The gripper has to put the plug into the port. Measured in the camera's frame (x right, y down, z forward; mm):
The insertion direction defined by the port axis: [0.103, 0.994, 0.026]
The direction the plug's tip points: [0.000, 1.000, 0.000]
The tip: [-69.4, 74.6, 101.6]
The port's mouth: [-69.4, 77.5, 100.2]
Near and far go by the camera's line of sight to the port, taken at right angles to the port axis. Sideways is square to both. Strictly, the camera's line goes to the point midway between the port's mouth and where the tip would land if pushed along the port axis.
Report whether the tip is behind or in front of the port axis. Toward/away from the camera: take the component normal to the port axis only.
Behind

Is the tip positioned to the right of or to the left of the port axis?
Right

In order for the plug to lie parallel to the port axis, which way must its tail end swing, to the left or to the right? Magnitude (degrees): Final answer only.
6° left
